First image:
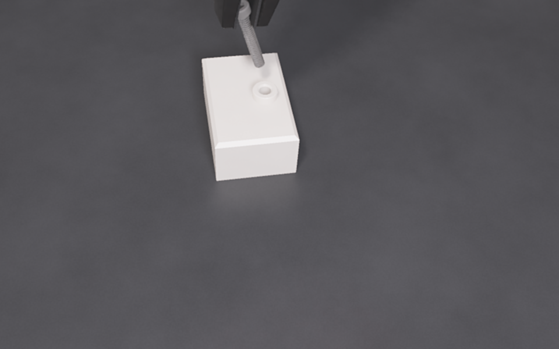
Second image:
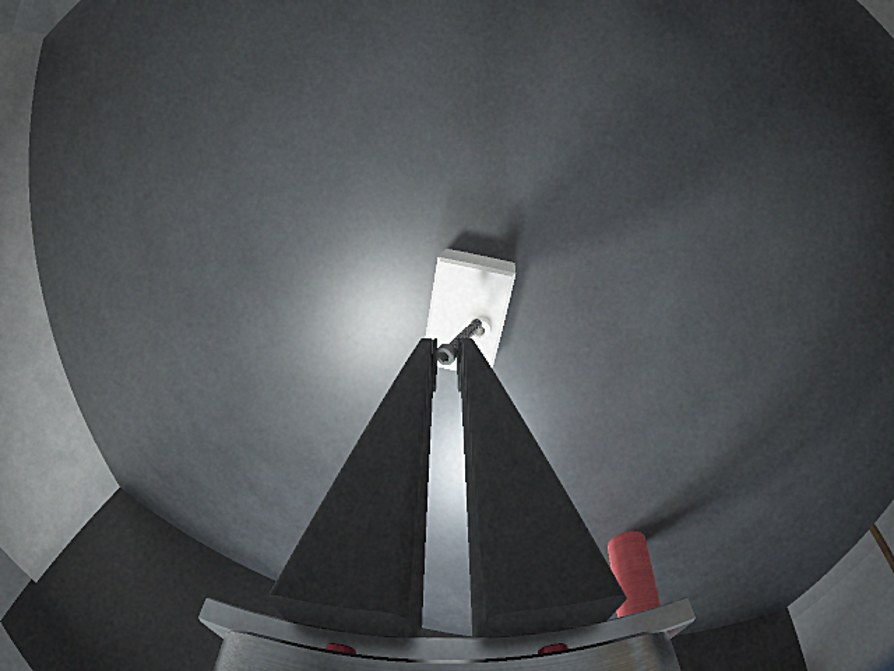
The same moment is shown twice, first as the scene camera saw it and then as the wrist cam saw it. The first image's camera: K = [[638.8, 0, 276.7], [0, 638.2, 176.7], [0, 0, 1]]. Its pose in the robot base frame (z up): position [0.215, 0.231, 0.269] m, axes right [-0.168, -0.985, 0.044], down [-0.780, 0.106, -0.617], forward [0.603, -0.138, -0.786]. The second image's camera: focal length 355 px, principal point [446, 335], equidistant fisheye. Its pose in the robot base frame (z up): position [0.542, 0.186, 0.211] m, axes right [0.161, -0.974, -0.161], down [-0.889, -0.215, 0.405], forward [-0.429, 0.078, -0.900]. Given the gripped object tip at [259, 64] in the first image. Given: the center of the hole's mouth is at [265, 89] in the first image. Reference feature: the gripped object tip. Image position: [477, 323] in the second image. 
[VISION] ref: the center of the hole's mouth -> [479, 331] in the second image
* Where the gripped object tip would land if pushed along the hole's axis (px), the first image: [259, 78]
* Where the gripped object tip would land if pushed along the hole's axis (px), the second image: [479, 316]
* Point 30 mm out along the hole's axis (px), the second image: [474, 355]
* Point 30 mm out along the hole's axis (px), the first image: [266, 46]
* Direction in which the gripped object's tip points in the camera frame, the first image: [0.21, 0.54, 0.82]
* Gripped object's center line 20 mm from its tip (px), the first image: [250, 37]

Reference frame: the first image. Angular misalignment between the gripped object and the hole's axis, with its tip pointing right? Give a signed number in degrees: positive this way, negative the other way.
+15

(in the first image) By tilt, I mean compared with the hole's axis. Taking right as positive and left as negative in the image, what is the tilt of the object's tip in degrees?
15°

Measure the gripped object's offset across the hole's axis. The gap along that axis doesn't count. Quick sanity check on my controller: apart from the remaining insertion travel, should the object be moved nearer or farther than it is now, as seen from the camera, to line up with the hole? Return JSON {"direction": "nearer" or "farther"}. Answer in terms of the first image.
{"direction": "nearer"}

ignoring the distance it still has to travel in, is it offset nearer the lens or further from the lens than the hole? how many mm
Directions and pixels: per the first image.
further from the lens, 8.2 mm

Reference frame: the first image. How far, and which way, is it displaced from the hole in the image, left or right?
3.4 mm left

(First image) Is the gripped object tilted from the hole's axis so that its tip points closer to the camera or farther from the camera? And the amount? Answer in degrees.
5° farther

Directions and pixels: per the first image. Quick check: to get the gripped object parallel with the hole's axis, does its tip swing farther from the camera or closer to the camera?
Closer
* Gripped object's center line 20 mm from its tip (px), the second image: [463, 337]

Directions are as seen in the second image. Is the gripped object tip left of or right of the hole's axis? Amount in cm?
0.18 cm left

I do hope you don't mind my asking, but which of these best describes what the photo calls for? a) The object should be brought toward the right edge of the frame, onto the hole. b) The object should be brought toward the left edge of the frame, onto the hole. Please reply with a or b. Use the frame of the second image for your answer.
a
